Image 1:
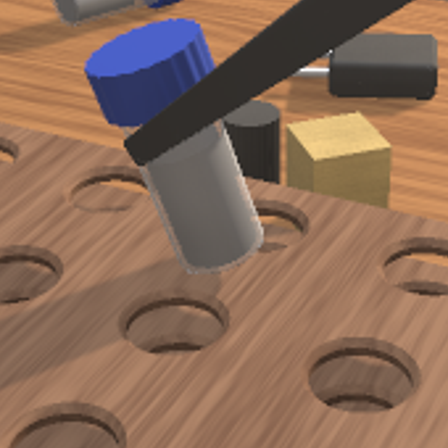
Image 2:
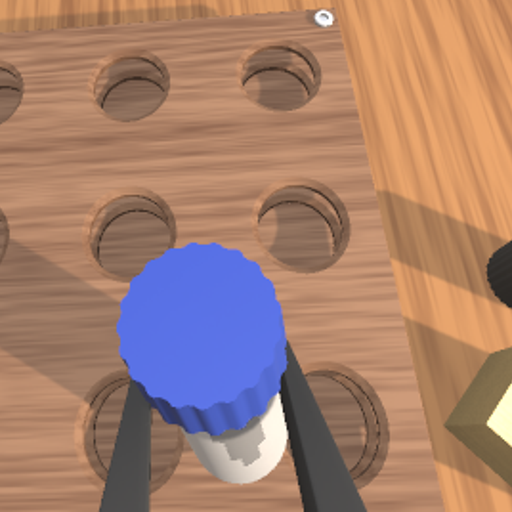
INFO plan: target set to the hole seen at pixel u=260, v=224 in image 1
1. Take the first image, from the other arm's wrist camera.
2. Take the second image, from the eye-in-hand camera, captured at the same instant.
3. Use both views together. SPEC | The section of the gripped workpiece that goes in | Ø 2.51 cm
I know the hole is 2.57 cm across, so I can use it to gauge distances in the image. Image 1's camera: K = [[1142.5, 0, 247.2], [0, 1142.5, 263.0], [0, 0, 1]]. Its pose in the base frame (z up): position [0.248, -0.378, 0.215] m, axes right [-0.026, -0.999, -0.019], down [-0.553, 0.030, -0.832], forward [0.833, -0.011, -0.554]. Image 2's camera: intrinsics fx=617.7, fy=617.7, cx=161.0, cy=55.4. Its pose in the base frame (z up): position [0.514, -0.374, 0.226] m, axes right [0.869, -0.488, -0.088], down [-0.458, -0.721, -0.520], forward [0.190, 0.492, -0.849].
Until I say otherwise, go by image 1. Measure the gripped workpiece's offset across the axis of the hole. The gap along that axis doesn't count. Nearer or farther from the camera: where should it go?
farther
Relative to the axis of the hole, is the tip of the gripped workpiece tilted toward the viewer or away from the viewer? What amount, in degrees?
toward, 2°
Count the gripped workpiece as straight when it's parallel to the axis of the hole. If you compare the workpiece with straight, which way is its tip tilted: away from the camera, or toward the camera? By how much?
Toward the camera, 2 degrees
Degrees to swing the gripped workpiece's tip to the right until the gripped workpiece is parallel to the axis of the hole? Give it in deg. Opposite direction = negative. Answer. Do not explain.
-17
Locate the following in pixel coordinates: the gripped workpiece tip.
(222, 250)
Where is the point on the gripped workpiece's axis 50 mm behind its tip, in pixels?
(160, 93)
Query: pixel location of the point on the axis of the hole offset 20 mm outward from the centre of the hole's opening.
(259, 165)
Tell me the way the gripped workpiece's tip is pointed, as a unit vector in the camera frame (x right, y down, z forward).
[0.31, 0.80, 0.51]
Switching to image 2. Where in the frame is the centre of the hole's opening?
(330, 424)
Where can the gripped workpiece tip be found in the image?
(238, 426)
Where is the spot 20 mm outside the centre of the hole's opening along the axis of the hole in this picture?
(342, 423)
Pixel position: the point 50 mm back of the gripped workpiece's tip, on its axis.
(208, 347)
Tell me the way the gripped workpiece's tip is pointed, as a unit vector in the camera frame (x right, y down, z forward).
[0.20, 0.72, 0.66]
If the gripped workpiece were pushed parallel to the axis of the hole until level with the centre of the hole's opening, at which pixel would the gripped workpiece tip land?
(237, 426)
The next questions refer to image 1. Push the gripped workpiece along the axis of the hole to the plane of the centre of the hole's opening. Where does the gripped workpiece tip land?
(223, 265)
